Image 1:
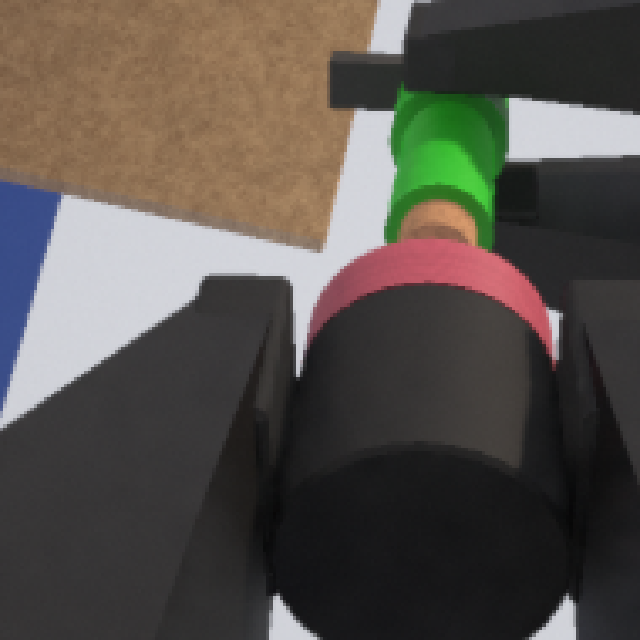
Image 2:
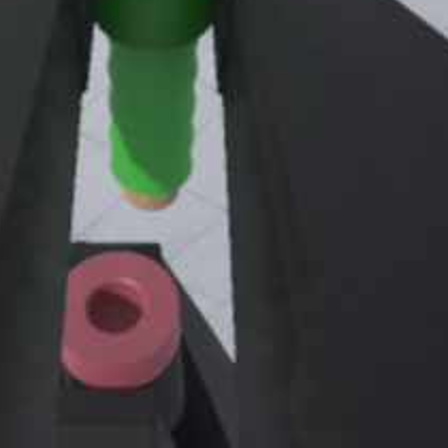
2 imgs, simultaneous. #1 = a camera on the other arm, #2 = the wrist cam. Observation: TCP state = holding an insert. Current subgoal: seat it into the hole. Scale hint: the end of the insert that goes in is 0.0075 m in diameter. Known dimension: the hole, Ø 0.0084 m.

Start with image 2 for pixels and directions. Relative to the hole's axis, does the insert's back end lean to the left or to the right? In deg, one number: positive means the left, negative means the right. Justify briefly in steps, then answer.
Tip at (150, 188)
20 mm back along its center line: (152, 74)
If it were straight, that would be at (142, 70)
The difference has a component of 10.0 px to the right
At about 8.58 px/mm, that's 10.0 / 8.58 = 1.2 mm
Its back end leans asin(1.2 / 20) = 3° that way, so its tip points to the left
=> -3
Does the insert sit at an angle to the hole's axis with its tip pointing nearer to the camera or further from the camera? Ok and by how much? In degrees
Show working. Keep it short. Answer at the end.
If it were straight, the insert would be seen about 42° from end-on
It's seen about 40° from end-on
Its back end leans 42 - 40 = 2° nearer to the camera, so its tip points further from the camera
=> Further, 2°
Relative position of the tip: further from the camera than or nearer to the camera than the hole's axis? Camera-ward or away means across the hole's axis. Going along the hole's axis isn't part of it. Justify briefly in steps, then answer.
Image 2: tip at (150, 188), hole at (115, 304)
Image 1: tip at (436, 258), hole at (429, 345)
Let g be the gap along the axis, d the offset away from image 2's camera, and s the offset to the right in image 2
s ≈ 6.3 mm
In image 2 it looks 13.0 mm out along the axis: 0.57 g + 0.82 d - 0.03 s = 13.0
In image 1 it looks 0.2 mm across the axis (right is positive): -0.99 d - 0.11 s = 0.2
Solving: g = 24.4 mm, d = -0.9 mm
=> Nearer
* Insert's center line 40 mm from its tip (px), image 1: (452, 111)
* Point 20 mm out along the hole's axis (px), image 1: (435, 219)
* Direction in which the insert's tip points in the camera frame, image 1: [-0.06, 0.49, -0.87]
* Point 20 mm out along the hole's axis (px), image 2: (104, 211)
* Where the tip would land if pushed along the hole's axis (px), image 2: (159, 305)
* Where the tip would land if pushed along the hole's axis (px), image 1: (429, 414)
